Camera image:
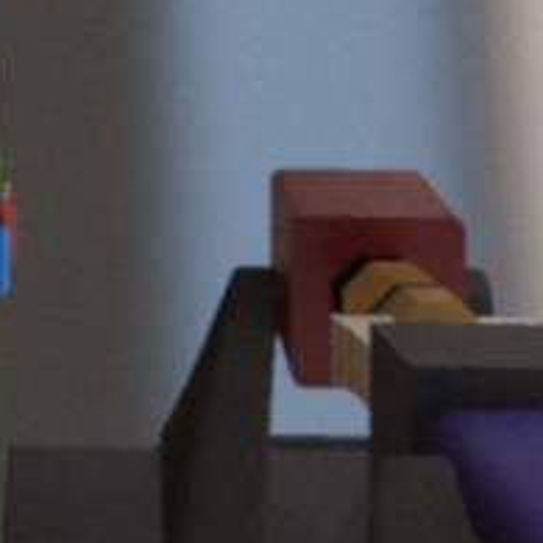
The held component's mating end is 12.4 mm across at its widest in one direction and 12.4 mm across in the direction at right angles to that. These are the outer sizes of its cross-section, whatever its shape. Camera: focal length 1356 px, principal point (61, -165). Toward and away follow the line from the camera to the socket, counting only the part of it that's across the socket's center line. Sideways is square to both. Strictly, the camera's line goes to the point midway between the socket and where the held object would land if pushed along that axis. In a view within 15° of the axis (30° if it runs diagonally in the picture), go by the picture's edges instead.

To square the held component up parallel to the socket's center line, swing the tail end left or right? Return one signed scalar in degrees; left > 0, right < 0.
6
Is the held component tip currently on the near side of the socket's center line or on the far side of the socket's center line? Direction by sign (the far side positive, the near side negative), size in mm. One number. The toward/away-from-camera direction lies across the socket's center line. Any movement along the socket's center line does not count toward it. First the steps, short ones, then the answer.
Tip at (389, 308), socket at (378, 302)
Gap along the axis ≈ 9.0 mm
Pushed straight in, it lands at (376, 284)
Its miss has a component of 16.8 px to the near side
Scale that way ≈ 7.17 px/mm
Offset = 16.8 / 7.17 = 2.3 mm
Final answer: -2.3
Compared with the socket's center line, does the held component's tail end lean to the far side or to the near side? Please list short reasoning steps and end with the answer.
If it were straight, the held component would be seen about 23° from end-on
It's seen about 19° from end-on
Its tail end leans 23 - 19 = 4° to the near side, so its tip points to the far side
Final answer: Near side
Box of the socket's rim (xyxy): [329, 254, 426, 351]
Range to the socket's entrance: 20.5 cm
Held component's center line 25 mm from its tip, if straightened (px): (433, 388)
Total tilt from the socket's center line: 8 degrees
